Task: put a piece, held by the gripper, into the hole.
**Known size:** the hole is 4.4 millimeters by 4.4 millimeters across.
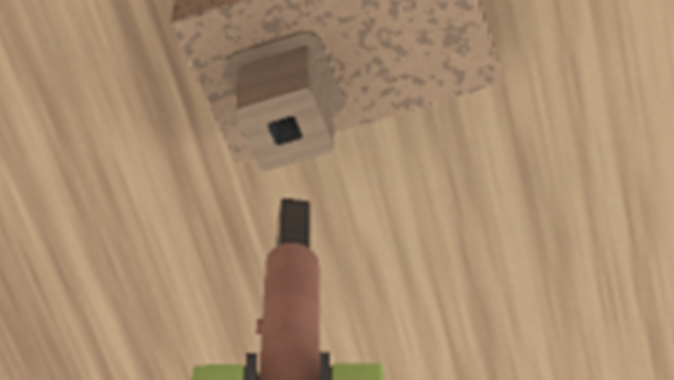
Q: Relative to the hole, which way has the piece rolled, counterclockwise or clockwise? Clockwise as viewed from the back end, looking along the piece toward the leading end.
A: clockwise

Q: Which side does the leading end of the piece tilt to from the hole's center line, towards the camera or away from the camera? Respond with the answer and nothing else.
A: away
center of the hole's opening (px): (285, 130)
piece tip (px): (293, 211)
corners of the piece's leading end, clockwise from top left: (281, 196), (311, 200), (306, 225), (276, 221)
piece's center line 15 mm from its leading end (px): (291, 284)
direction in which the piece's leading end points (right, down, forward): [-0.01, -0.36, 0.93]
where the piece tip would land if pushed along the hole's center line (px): (293, 129)
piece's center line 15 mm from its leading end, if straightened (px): (294, 290)
